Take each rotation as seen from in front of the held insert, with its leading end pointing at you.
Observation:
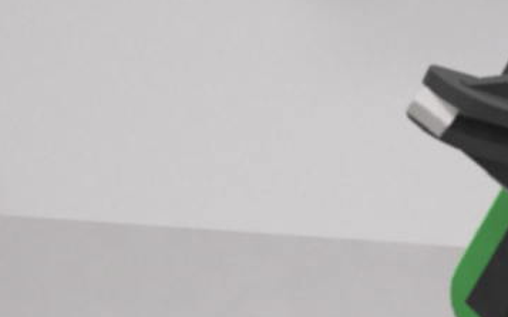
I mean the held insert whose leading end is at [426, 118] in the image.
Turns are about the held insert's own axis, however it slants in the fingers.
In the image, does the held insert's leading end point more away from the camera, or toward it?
toward
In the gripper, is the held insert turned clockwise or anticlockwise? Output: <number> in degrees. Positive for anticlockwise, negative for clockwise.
-10
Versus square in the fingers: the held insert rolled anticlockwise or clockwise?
clockwise
